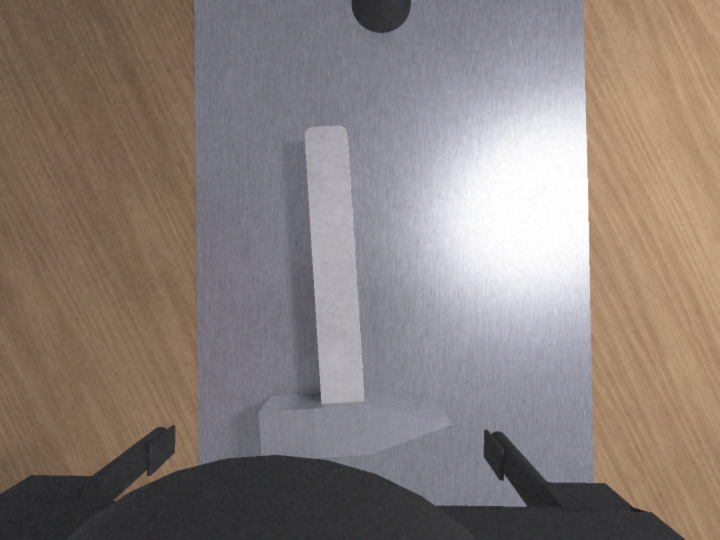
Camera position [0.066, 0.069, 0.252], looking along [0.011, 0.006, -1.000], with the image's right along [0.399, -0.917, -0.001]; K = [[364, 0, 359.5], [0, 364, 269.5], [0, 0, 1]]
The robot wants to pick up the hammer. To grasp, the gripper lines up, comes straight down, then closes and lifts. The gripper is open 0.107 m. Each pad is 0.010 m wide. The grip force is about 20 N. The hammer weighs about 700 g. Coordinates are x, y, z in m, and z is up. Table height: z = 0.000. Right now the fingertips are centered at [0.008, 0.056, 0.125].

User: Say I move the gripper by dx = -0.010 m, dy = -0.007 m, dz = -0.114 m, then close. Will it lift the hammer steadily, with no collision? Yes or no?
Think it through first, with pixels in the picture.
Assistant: Open fingertips: [267, 379] and [428, 382]
Their height above the table: 0.010 m
Way in: clear.
The fingers overlap it by 0.012 m from their tips.
Width at the pads: 0.027 m
Once gripped, the pads press on it head-on.
Weight: about 700 g
Center of mass: [338, 407], 0.016 m horizontally from the middle of where it's gripped
The pads can hold that.
Answer: Yes
